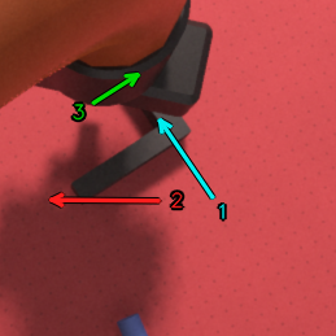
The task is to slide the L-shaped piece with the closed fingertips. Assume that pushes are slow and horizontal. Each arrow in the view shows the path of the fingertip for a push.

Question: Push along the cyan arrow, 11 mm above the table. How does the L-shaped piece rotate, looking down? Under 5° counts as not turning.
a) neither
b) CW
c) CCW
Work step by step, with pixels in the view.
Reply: The push goes from [212, 197] to [160, 120].
In the view, it goes mostly up.
The center of mass is at [136, 135].
The push's line passes right of the center of mass.
Pushing up, right of the center of mass, turns it counterclockwise.
Answer: c
